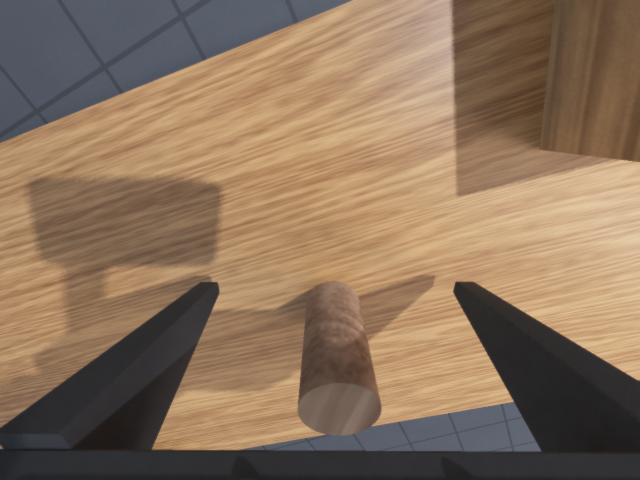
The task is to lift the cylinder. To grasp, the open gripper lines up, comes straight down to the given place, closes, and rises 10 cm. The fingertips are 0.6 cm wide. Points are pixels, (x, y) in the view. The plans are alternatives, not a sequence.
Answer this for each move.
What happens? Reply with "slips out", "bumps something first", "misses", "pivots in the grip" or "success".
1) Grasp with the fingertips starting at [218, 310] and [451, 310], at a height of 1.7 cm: success
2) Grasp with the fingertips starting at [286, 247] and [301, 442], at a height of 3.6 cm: slips out
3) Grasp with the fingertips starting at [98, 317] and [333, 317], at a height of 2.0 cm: bumps something first
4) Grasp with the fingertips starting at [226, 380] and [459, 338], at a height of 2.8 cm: success
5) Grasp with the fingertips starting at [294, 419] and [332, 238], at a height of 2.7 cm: success
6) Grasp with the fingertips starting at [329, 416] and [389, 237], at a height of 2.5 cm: success
